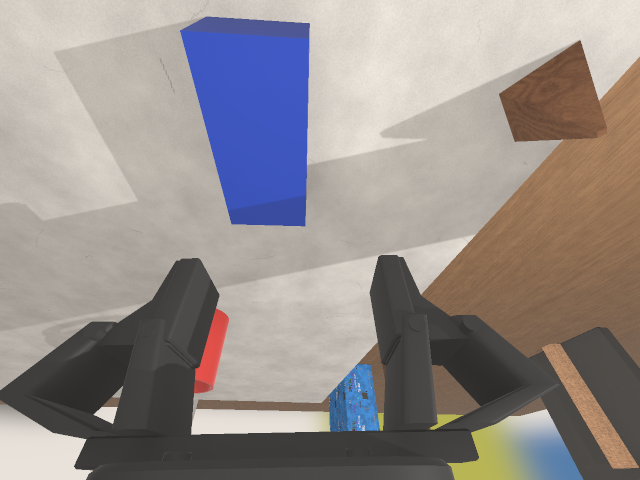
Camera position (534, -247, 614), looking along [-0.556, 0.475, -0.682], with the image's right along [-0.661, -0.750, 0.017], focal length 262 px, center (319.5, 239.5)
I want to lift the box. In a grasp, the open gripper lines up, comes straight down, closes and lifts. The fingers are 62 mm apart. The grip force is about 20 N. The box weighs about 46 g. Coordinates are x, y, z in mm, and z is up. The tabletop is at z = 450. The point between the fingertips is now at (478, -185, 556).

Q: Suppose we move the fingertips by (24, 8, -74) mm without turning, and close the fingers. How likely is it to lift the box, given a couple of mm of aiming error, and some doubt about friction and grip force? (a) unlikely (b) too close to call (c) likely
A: c
